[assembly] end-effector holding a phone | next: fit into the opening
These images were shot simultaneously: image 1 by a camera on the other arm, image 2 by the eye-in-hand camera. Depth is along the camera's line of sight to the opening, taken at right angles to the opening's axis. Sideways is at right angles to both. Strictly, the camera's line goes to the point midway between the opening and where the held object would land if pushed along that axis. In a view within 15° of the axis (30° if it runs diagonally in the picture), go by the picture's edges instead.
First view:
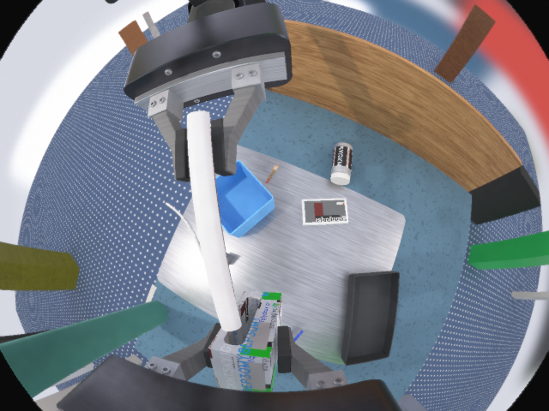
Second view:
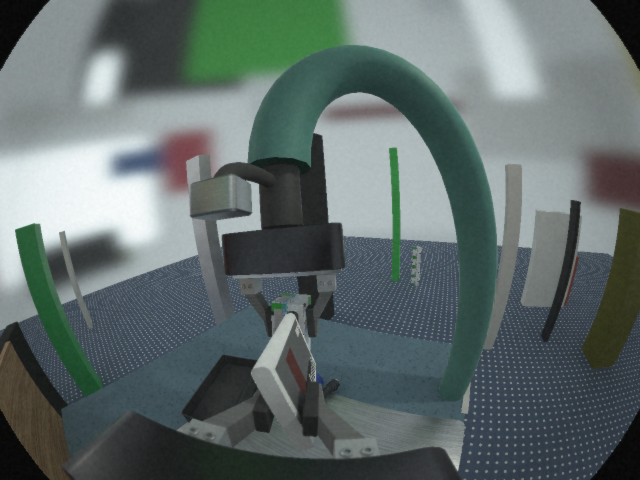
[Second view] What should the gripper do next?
Tilt the phone's back end 4 deg left and 7 deg away from the camera, pivoting on its tip. Roll it 22 deg clockwise, as seen from its back end. Shift the phone 7.8 mm left and 7.3 mm away from the camera. Then guide it straight in.
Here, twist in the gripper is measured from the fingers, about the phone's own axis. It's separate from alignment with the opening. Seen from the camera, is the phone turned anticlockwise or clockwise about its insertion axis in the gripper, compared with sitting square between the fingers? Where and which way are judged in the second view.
Anticlockwise
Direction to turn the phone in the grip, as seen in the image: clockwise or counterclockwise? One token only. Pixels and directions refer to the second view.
clockwise
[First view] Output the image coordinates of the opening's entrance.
(245, 316)
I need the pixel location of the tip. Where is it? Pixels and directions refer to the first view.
(228, 303)
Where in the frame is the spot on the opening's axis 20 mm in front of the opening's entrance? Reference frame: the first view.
(243, 290)
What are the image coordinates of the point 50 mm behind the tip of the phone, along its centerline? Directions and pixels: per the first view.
(212, 228)
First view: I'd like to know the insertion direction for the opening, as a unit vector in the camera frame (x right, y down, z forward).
[0.00, 1.00, 0.01]
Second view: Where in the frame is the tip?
(300, 342)
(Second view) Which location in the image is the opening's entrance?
(292, 339)
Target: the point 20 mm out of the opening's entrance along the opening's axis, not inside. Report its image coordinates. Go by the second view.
(287, 348)
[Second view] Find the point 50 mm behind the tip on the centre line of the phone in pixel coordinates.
(295, 366)
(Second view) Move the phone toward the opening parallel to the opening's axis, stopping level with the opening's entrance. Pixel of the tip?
(302, 337)
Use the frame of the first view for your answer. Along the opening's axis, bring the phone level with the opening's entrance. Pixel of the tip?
(229, 317)
